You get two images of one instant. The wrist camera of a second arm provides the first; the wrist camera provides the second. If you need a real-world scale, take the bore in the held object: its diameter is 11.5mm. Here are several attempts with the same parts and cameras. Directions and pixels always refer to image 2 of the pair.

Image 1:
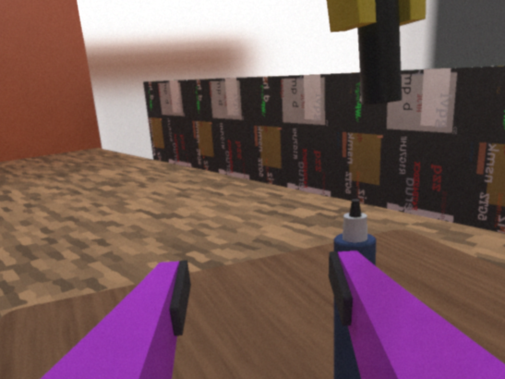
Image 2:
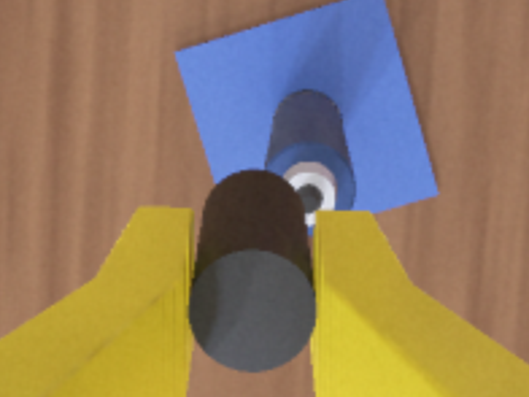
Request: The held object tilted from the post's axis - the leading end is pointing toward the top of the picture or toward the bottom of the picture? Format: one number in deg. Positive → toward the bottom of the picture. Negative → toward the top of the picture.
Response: -4.6
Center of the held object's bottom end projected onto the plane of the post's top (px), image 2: (261, 179)
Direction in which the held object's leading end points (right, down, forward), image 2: [0.03, -0.29, 0.96]

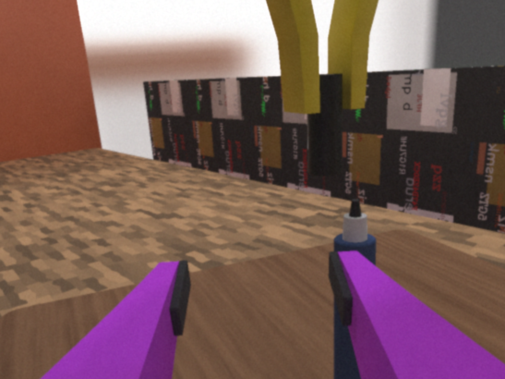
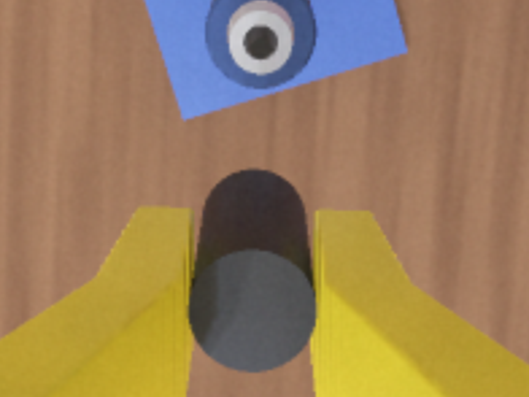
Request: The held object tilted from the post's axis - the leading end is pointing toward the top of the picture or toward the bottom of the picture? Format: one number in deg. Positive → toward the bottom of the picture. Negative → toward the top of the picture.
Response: 0.0
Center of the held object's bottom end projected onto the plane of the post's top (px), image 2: (254, 206)
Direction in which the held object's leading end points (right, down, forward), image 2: [0.03, -0.29, 0.96]

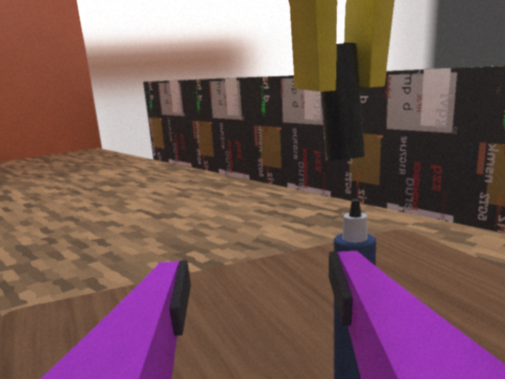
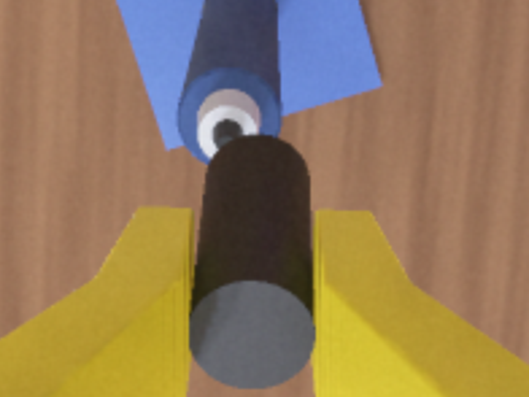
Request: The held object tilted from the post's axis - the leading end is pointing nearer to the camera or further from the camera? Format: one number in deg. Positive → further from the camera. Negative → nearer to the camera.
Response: -9.4
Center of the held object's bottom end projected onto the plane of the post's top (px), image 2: (258, 148)
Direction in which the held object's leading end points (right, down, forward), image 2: [0.04, -0.49, 0.87]

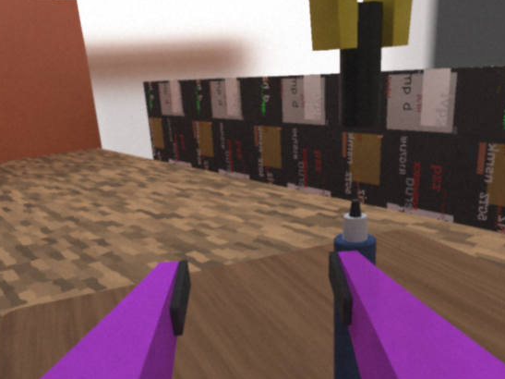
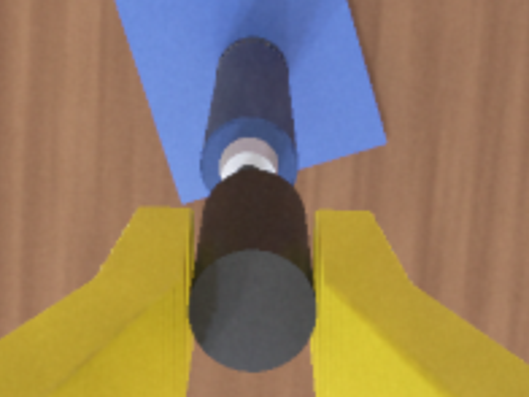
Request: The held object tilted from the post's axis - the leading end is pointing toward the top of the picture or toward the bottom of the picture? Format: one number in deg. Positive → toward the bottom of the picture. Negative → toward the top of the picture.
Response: 0.0
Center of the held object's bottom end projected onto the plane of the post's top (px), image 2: (254, 171)
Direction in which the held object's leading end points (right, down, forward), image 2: [0.03, -0.29, 0.96]

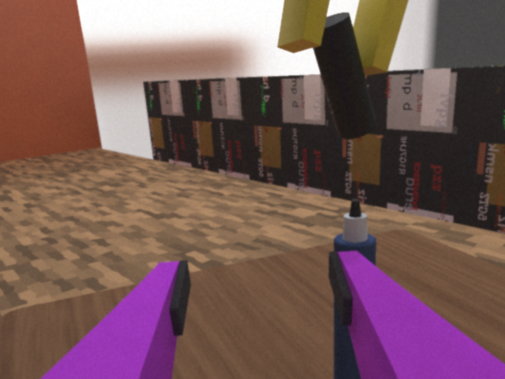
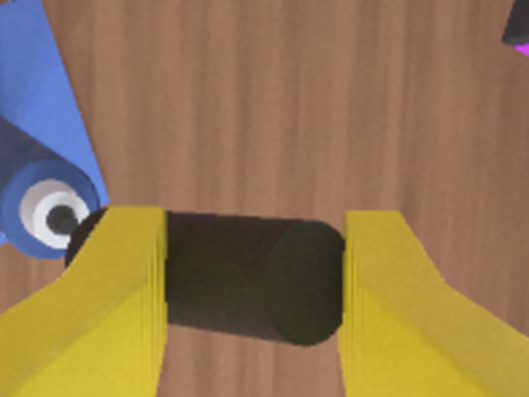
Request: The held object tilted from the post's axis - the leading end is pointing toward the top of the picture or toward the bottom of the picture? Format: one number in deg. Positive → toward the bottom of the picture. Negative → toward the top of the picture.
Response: 5.6
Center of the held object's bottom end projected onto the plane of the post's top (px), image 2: (68, 225)
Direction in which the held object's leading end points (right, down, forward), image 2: [-0.64, -0.06, 0.77]

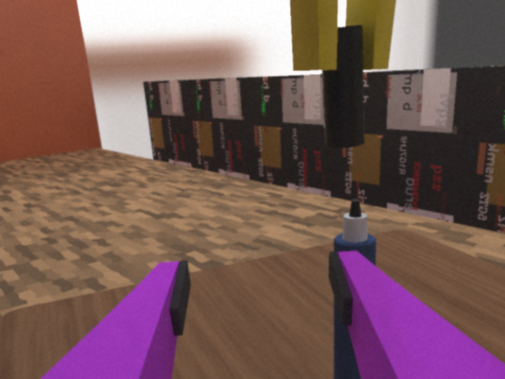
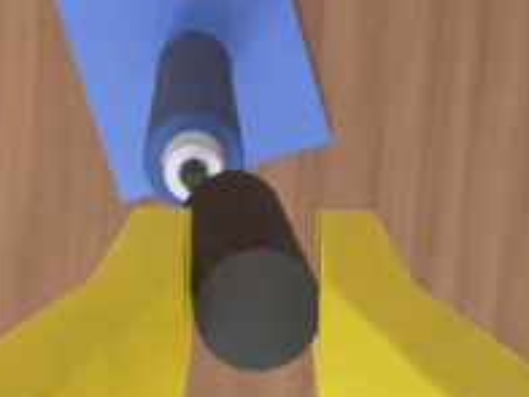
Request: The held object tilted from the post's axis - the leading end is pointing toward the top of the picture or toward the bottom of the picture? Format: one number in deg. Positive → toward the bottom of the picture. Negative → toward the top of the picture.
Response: 0.2
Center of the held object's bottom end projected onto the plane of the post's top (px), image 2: (228, 182)
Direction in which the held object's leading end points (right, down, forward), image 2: [-0.06, -0.28, 0.96]
